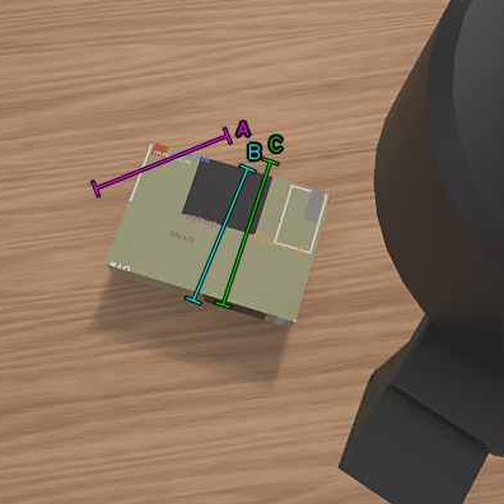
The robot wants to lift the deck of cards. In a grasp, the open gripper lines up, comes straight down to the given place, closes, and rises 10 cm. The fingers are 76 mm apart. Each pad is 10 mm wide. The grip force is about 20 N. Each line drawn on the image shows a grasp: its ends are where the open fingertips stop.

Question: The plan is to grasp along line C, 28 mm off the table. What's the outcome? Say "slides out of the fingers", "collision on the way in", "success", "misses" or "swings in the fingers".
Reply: misses
